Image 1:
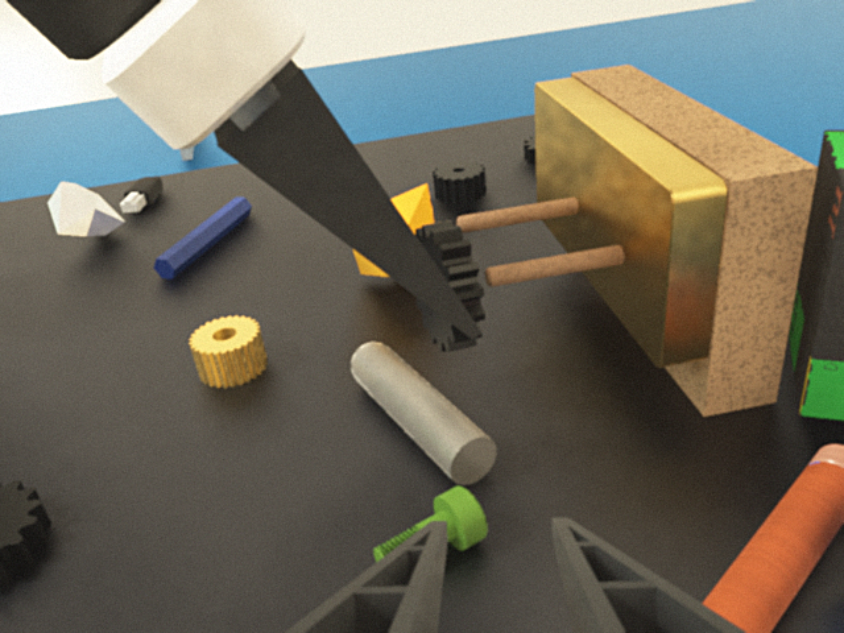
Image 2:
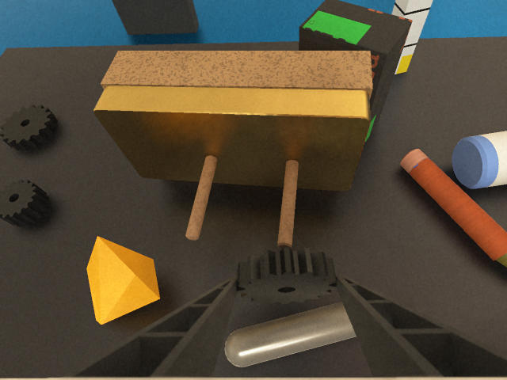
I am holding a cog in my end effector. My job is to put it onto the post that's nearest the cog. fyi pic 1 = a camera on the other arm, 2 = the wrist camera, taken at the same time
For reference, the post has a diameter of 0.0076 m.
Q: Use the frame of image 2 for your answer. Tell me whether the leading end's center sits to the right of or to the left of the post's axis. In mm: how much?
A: 1 mm right
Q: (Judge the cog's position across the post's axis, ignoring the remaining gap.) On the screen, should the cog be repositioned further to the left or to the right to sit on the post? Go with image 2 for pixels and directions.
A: It should be repositioned further to the left.
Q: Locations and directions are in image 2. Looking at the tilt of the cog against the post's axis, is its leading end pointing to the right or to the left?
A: Left
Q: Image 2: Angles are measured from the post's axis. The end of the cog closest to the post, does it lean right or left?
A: It leans left.
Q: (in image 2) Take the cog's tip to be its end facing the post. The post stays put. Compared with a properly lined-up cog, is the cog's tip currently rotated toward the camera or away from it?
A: The tip is rotated 5° away from the camera.
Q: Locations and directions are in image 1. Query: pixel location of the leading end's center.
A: (459, 284)
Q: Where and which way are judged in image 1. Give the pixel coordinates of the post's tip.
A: (486, 277)
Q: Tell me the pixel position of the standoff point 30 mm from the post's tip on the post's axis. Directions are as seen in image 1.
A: (410, 291)
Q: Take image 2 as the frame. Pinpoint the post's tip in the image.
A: (284, 247)
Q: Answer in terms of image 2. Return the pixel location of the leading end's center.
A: (284, 267)
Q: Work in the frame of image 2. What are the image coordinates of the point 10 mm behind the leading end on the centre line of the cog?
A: (286, 287)
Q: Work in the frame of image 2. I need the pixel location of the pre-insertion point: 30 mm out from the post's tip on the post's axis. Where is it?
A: (278, 305)
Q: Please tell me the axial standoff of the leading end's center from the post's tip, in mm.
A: 11
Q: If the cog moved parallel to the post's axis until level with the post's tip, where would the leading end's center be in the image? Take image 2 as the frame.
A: (286, 247)
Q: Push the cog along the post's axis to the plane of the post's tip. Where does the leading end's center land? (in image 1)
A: (487, 279)
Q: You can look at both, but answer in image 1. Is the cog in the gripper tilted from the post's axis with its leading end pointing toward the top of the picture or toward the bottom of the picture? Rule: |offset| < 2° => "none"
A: none
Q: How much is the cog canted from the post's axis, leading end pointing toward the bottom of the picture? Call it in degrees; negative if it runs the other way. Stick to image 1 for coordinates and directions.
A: -1
